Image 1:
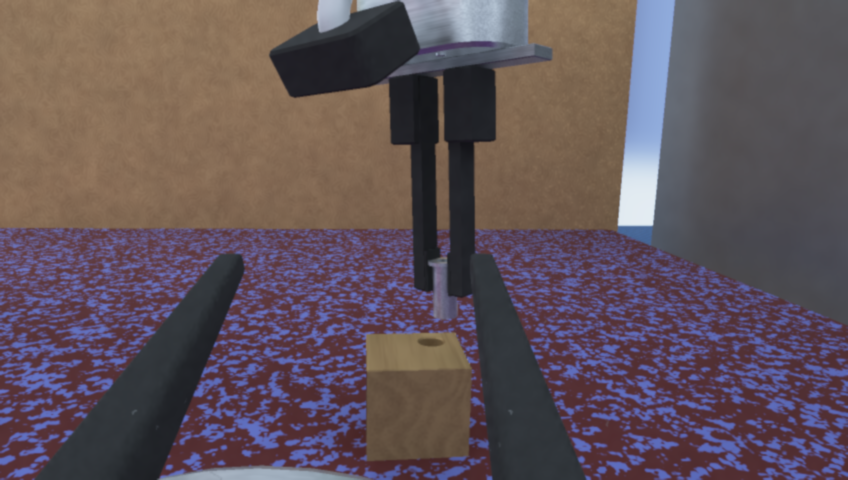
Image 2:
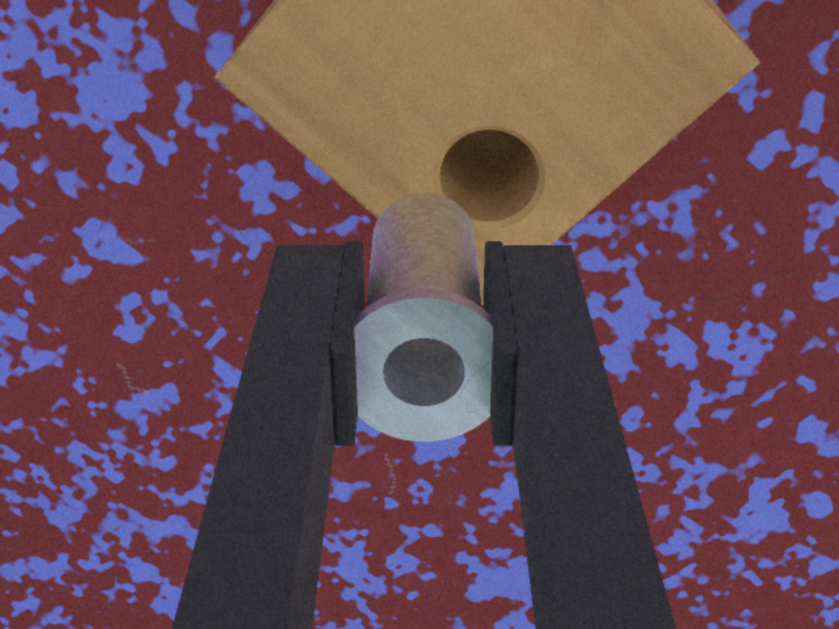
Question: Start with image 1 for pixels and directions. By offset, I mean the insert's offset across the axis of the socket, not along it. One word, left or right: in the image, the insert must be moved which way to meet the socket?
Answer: left
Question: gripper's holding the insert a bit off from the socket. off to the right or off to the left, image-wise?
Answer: to the right
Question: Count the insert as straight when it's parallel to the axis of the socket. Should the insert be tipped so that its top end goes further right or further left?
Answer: right
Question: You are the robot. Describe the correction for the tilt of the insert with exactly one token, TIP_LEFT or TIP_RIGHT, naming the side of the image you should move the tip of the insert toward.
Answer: TIP_LEFT
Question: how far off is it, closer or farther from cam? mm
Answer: closer, 4.0 mm
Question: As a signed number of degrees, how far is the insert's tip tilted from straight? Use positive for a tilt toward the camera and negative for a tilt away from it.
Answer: +2°
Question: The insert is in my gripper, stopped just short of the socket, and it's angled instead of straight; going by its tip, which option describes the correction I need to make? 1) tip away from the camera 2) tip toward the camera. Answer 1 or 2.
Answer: 1
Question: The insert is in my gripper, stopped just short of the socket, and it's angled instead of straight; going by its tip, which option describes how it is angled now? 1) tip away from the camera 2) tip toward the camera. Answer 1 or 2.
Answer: 2
